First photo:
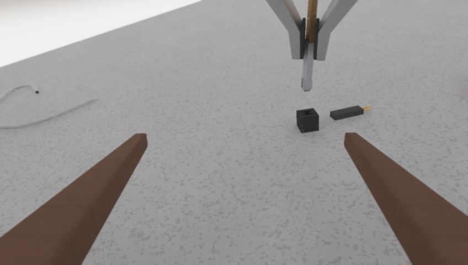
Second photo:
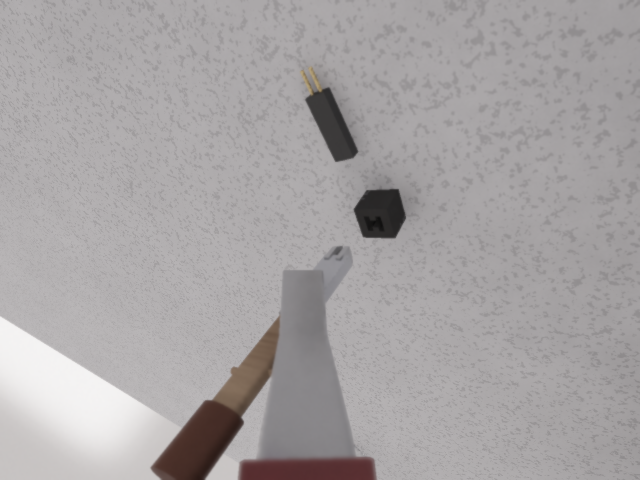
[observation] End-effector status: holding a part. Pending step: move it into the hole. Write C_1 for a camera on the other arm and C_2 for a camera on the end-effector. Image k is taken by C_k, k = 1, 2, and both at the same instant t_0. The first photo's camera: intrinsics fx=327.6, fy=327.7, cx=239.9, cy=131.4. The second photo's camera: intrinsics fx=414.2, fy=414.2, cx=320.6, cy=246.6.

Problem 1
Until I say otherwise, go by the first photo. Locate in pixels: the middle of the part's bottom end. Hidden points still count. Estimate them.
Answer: x=305, y=90
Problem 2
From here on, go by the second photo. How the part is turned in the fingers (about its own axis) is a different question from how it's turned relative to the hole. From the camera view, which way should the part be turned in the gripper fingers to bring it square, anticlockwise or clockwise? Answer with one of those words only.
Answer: clockwise
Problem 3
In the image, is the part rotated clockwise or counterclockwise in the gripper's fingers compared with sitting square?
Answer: counterclockwise
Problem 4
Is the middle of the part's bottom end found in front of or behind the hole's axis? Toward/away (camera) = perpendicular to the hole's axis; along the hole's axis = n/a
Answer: behind
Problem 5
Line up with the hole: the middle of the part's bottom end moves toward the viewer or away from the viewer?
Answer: toward
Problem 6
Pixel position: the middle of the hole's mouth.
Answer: x=374, y=224
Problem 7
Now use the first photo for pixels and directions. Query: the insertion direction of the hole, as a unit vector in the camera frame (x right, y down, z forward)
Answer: [0.11, 0.87, 0.47]
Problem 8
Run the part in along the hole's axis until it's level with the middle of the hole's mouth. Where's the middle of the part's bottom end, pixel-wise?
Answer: x=306, y=110
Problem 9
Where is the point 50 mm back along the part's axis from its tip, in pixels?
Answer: x=311, y=18
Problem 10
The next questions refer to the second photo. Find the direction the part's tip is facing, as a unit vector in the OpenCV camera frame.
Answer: [0.47, -0.56, 0.68]
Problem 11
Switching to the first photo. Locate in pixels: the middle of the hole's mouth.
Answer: x=307, y=112
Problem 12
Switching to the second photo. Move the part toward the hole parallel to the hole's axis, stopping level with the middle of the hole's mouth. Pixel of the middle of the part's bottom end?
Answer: x=363, y=222
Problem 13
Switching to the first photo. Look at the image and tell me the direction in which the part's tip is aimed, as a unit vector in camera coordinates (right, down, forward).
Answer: [0.02, 0.88, 0.47]
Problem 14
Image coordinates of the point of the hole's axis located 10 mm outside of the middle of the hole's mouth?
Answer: x=307, y=100
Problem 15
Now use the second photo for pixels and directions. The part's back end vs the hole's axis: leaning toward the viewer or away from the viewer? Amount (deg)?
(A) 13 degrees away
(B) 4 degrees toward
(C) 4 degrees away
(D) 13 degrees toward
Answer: B
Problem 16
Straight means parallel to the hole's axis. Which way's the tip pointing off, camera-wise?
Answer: Away from the camera.
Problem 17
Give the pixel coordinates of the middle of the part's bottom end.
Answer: x=345, y=250
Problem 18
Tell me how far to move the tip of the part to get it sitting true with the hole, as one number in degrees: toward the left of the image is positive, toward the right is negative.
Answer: 3°
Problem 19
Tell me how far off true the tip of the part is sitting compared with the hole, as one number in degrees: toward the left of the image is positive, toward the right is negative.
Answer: -3°
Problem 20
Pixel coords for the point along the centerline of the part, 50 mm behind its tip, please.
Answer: x=263, y=358
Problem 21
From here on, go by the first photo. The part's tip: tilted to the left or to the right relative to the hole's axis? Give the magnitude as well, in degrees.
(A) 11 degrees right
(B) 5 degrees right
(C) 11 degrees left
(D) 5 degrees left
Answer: D
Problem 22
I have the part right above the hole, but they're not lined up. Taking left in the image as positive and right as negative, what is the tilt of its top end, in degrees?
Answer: -5°
